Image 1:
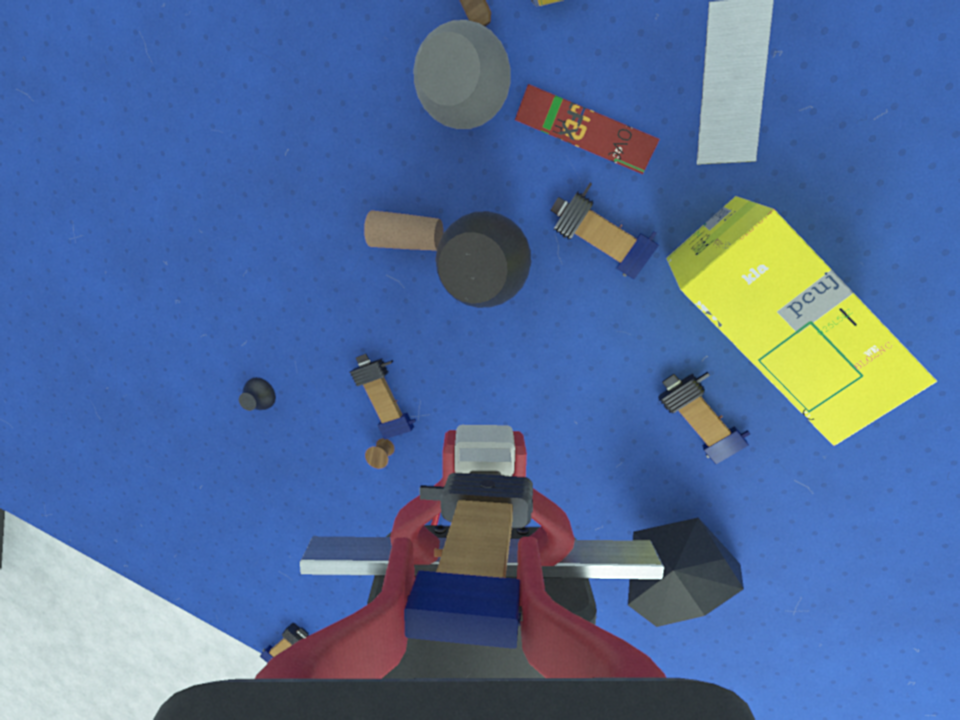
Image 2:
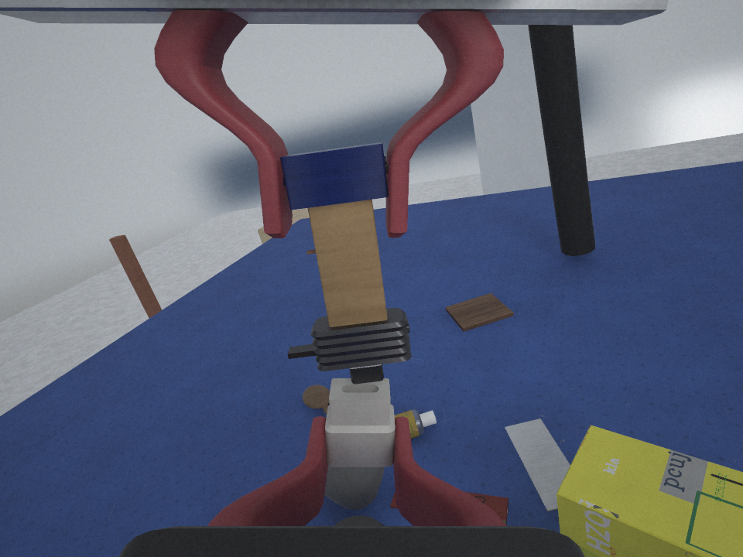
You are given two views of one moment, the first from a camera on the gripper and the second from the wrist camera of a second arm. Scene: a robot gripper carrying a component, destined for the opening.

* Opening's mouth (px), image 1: (485, 475)
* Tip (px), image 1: (492, 476)
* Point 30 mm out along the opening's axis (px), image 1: (486, 535)
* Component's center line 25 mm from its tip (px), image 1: (482, 522)
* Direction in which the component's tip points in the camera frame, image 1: [0.13, -0.29, 0.95]
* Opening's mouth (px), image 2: (360, 388)
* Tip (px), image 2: (367, 380)
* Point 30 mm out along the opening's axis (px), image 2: (358, 291)
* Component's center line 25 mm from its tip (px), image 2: (355, 299)
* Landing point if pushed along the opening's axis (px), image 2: (367, 386)
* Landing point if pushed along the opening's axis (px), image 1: (492, 473)
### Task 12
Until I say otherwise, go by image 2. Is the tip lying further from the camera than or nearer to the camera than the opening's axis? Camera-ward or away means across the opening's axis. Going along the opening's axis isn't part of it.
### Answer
Further
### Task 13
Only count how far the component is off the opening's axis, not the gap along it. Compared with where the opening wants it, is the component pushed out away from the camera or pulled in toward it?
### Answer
Pushed out
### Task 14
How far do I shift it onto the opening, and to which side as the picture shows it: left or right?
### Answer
2.2 mm to the left
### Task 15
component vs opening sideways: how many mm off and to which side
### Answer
2.2 mm, right
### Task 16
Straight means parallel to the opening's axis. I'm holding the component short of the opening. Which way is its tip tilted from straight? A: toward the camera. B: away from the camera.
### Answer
A
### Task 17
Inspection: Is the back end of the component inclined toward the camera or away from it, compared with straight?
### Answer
The back end is inclined 3° away from the camera.
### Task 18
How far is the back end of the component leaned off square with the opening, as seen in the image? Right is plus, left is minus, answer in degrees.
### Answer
-7°
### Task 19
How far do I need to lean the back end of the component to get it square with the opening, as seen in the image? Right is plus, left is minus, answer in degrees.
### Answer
7°
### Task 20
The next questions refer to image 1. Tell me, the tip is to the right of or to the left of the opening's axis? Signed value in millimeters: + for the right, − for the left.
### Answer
2.3
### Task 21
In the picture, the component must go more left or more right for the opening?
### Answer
More left
